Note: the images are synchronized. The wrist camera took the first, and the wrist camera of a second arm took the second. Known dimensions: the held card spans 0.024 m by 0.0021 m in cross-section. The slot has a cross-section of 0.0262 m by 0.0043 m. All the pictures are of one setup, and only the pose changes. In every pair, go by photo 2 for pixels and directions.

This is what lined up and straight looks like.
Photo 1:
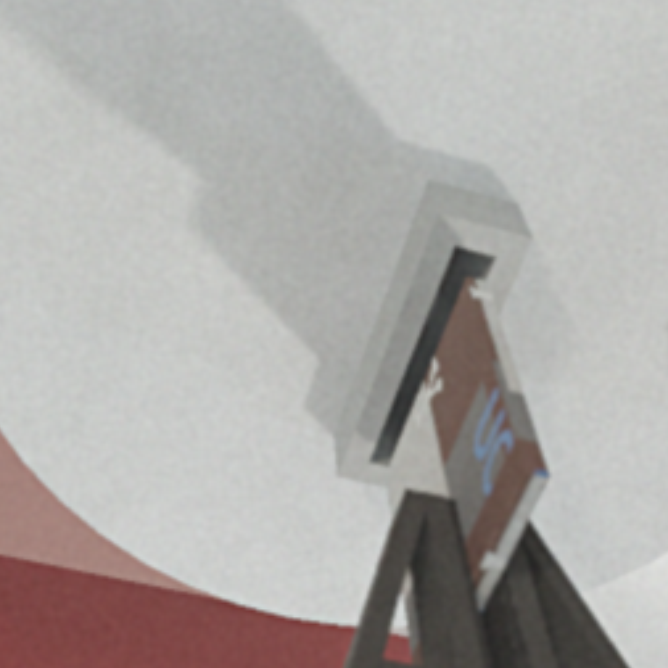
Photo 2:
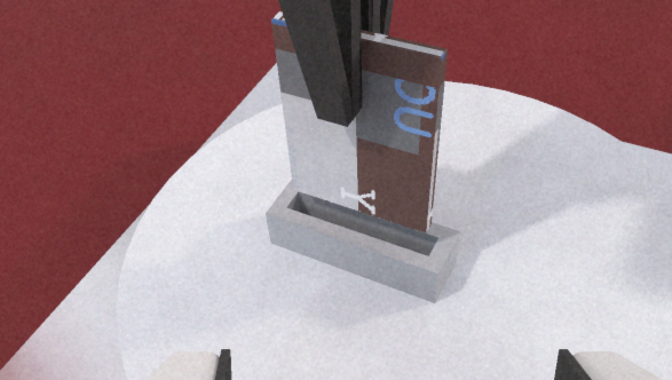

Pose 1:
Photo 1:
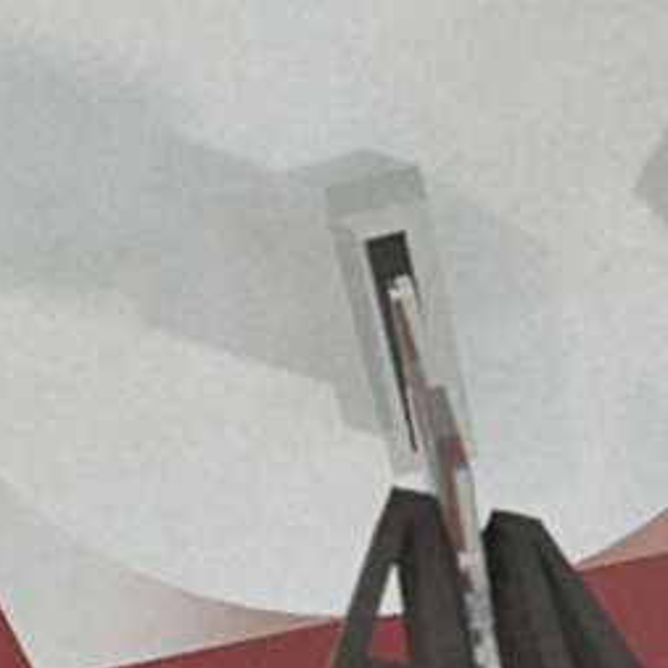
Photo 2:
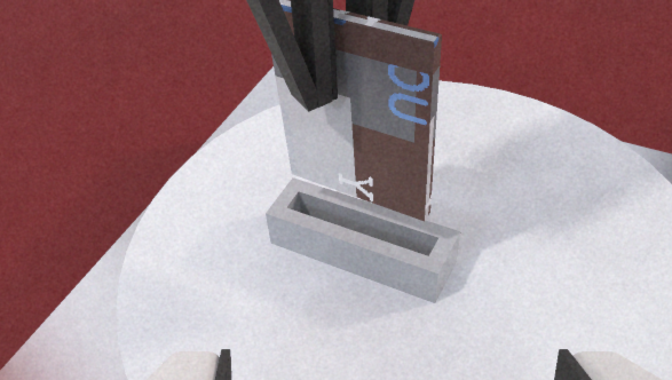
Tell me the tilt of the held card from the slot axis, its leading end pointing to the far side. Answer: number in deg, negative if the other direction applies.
2

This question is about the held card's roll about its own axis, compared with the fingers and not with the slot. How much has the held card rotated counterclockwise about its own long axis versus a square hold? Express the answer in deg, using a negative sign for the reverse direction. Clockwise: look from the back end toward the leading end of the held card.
28

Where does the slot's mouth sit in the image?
(360, 222)

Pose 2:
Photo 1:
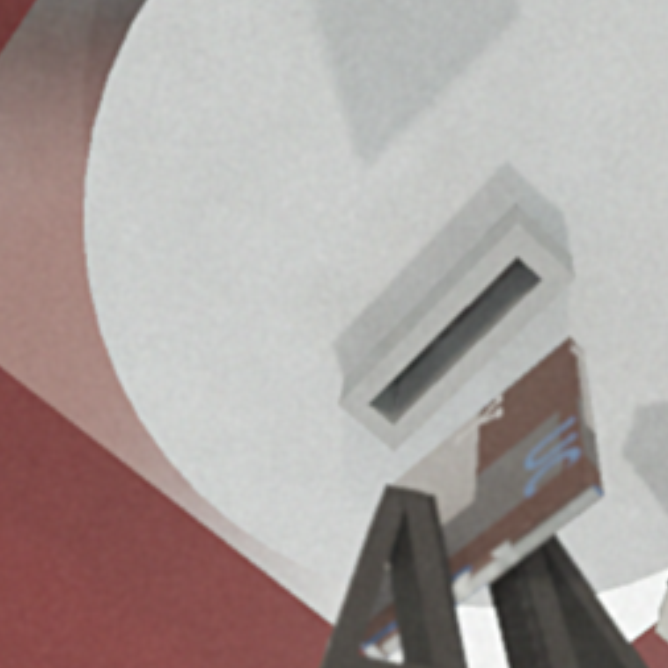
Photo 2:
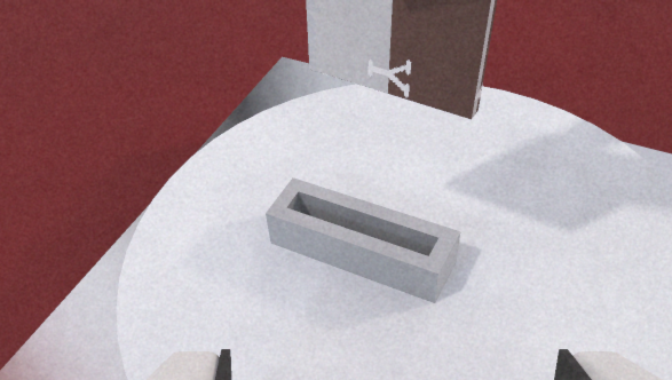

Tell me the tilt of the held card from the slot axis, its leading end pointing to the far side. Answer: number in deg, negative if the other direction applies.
-2

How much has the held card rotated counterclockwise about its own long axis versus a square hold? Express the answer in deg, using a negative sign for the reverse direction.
-28

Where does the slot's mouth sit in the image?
(360, 222)

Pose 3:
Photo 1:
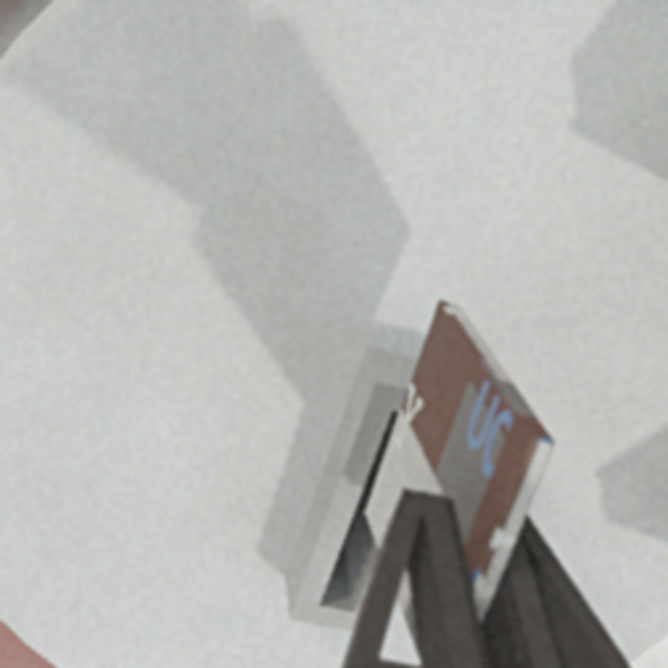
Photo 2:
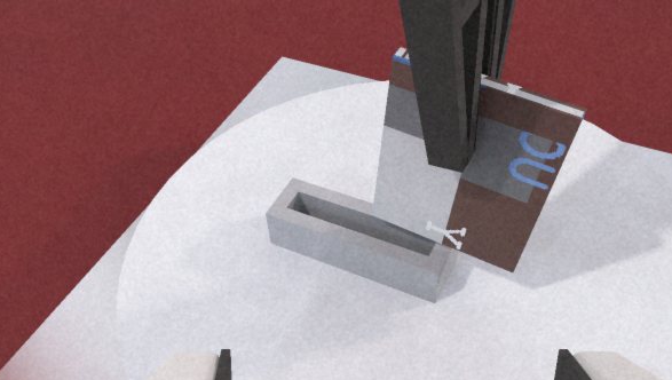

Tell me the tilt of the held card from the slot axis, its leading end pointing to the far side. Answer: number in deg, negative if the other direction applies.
4

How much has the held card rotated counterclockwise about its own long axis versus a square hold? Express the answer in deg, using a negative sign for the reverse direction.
0

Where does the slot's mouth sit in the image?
(360, 222)
